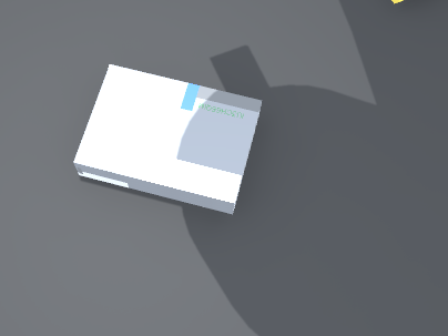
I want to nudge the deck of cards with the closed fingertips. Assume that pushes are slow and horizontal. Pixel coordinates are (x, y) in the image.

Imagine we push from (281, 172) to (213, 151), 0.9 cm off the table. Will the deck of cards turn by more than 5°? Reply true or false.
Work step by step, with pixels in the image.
In the image, it goes mostly left.
The center of mass is at (170, 138).
The push's line passes through the center of mass.
Pushing left, through the center of mass, slides it with almost no turn.
Answer: false
